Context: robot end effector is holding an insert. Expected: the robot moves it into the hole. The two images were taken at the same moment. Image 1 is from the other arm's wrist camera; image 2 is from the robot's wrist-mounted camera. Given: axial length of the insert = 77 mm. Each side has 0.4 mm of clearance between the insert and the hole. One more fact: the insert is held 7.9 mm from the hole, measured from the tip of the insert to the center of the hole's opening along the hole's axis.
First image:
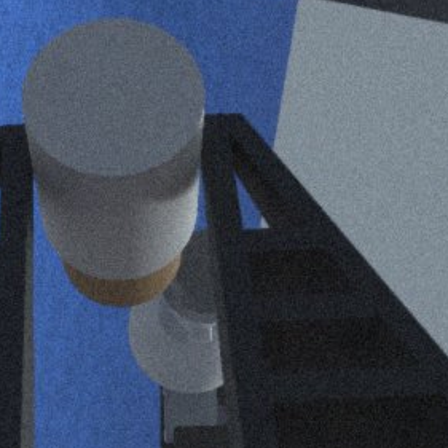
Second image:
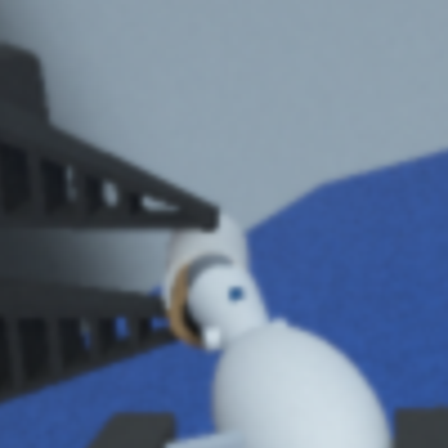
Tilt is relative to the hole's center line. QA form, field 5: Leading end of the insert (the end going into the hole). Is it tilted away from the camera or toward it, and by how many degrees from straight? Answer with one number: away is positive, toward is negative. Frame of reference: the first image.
-12°

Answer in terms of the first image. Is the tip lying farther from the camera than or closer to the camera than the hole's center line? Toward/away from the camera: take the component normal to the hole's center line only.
Farther

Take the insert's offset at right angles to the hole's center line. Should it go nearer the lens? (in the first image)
Yes

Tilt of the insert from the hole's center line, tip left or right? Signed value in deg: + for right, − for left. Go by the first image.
1
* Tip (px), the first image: [209, 263]
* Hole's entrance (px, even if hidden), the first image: [121, 250]
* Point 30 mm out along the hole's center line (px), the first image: [125, 335]
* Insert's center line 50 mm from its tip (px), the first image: [192, 322]
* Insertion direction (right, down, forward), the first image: [-0.01, -0.49, -0.87]
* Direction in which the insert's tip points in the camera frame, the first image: [0.00, -0.30, -0.95]
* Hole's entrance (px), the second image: [207, 314]
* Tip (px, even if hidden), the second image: [210, 276]
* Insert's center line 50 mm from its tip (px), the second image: [284, 400]
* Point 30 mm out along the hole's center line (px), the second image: [206, 386]
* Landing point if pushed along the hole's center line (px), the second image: [210, 260]
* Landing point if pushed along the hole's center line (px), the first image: [211, 238]
